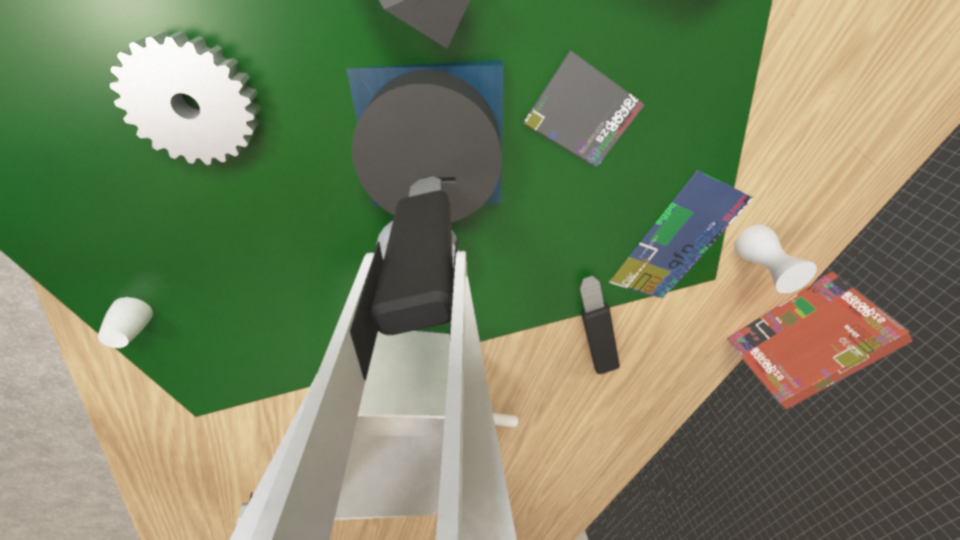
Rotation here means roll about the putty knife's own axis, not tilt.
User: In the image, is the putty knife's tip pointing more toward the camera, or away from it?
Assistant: Away
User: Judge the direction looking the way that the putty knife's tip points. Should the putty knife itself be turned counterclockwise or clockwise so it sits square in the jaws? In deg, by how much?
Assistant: 11° clockwise
